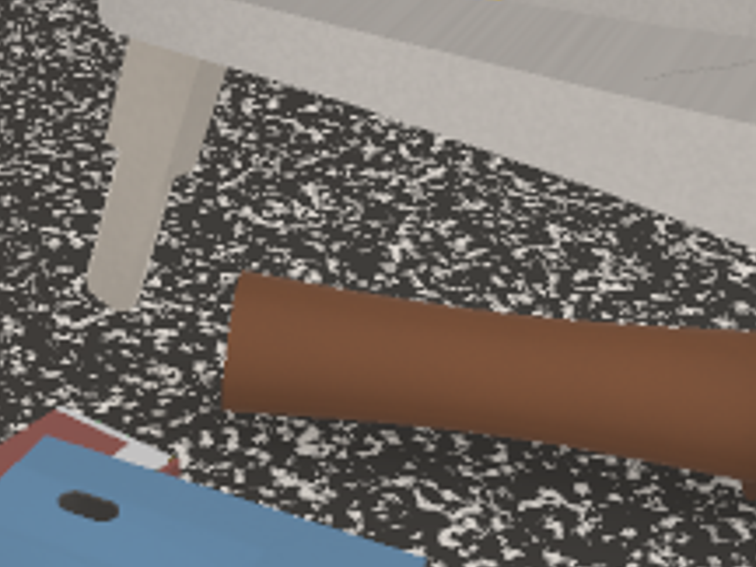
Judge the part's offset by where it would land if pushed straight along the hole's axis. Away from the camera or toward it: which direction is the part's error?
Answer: Away from the camera.
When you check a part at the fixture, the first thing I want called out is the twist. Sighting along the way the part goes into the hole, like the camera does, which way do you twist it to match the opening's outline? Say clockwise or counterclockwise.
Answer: counterclockwise
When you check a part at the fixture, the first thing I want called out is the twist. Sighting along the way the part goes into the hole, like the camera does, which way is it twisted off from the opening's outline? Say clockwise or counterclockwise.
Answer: clockwise
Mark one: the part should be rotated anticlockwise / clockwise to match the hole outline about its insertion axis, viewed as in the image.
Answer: anticlockwise
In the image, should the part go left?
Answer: Yes
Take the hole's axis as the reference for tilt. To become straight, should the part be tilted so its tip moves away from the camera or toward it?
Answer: It should be tilted so its tip moves toward the camera.
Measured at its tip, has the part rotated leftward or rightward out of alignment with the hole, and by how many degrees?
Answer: Leftward, 11°
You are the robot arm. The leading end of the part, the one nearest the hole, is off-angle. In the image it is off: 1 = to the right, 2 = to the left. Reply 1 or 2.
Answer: 2
